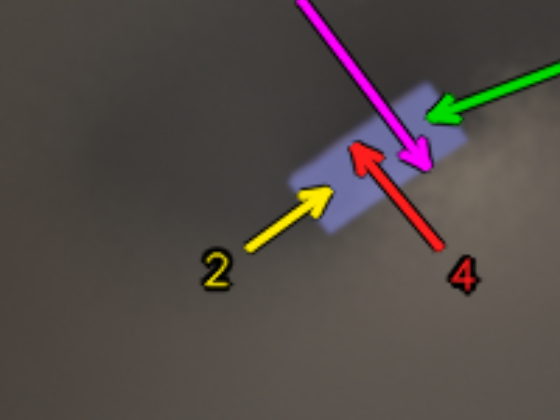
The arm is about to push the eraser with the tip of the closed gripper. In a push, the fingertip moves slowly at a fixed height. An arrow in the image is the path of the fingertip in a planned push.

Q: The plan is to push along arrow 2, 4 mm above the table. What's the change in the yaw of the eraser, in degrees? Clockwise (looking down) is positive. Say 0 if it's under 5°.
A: 0

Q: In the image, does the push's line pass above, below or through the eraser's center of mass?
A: Through it

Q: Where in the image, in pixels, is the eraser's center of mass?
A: [377, 156]
